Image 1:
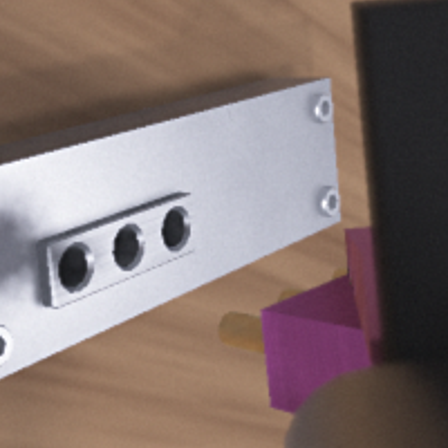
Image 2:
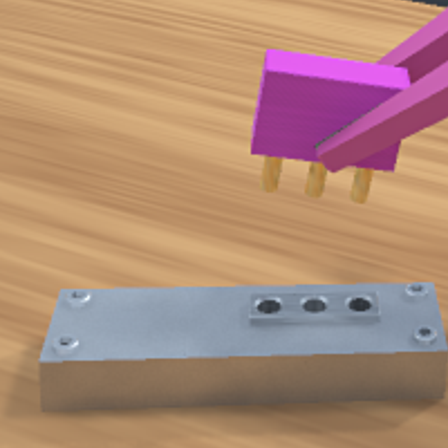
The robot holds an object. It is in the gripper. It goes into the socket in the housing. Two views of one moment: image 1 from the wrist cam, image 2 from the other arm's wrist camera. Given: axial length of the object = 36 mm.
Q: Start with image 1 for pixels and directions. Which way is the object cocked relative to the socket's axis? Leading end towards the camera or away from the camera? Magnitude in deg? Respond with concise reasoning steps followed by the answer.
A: If it were straight, the object would be seen about 56° from end-on
It's seen about 48° from end-on
Its tail end leans 56 - 48 = 8° towards the camera, so its leading end points away from the camera
Answer: Away, 8 deg
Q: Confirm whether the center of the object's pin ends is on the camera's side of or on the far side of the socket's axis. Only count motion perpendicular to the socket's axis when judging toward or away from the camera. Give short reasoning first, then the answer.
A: Image 1: leading end at (288, 304), socket at (129, 247)
Image 2: leading end at (313, 193), socket at (314, 303)
Let g be the gap along the axis, d the offset away from image 1's camera, and s the offset downward in image 1
s ≈ 5.4 mm
In image 1 it looks 24.2 mm out along the axis: 0.75 g + 0.67 d - 0.01 s = 24.2
In image 2 it looks -1.3 mm across the axis (right is positive): -0.95 d + 0.31 s = -1.3
Solving: g = 29.5 mm, d = 3.1 mm
Answer: Far side
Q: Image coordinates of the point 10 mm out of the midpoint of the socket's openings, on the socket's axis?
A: (176, 252)
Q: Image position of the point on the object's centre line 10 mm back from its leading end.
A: (340, 313)
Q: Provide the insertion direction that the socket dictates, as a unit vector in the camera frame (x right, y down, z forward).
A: [-0.80, -0.02, 0.60]
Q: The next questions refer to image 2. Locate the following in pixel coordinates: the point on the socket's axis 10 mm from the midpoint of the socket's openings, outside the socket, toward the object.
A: (315, 271)
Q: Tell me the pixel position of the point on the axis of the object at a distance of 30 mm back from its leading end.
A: (334, 91)
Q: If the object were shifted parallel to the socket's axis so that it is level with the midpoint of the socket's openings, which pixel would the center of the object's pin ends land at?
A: (310, 290)
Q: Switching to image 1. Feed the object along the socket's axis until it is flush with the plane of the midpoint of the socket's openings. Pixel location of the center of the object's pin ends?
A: (136, 282)
